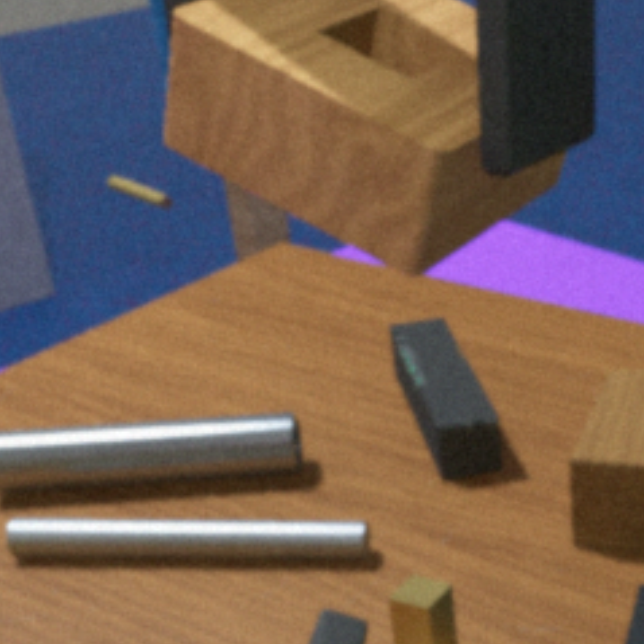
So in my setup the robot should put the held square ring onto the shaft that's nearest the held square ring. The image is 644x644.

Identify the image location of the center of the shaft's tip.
(420, 591)

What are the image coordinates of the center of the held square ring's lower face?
(371, 163)

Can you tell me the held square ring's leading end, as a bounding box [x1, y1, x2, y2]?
[157, 66, 562, 282]

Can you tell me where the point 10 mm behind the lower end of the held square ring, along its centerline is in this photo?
(384, 92)

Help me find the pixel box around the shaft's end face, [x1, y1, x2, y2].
[388, 574, 451, 608]

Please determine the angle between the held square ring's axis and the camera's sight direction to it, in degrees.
62

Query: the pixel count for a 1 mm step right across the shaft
6.5

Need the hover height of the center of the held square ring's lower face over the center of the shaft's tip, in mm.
67

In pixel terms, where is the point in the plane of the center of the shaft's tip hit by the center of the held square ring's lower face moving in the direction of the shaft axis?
(420, 591)

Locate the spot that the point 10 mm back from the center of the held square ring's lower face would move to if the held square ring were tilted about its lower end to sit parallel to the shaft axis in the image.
(362, 85)

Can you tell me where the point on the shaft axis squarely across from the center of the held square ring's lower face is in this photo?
(371, 163)

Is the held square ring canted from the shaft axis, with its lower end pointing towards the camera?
no

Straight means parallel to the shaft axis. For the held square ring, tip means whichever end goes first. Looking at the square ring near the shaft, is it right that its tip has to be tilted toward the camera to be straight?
Yes

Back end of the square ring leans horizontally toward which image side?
Right

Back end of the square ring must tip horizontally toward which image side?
Left

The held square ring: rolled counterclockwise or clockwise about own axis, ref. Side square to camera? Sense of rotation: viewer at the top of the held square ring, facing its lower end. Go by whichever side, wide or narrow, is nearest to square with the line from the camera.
clockwise

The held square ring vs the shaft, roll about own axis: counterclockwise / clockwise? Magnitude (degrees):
2° clockwise

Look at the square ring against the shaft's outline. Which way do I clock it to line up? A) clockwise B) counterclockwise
B

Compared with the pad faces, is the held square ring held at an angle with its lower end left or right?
left

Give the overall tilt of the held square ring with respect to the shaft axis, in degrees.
20
